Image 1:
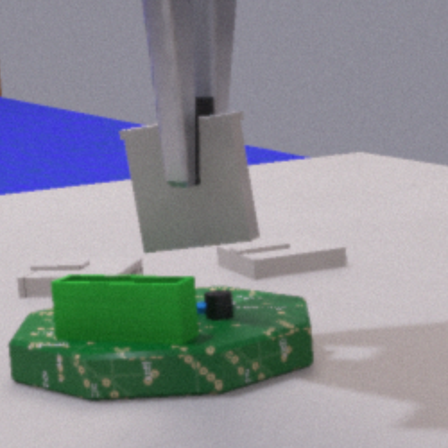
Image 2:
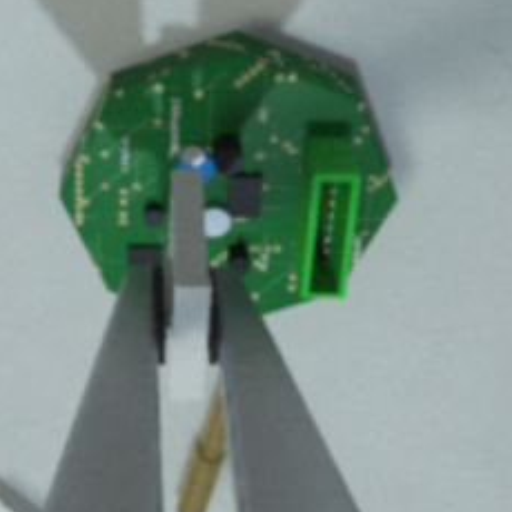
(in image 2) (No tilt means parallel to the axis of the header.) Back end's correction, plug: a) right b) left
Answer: a

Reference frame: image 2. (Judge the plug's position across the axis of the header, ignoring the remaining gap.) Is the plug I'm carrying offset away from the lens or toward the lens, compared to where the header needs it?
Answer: It's offset toward the lens.

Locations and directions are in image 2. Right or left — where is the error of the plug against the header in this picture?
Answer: Left

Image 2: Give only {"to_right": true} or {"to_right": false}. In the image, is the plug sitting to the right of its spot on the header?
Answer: {"to_right": false}

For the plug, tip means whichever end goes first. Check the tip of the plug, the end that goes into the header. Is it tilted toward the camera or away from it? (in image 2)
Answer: Toward the camera

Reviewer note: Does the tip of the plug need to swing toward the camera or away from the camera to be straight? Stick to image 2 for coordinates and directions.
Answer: The tip needs to swing 6° away from the camera.

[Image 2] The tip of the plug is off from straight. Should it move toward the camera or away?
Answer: away
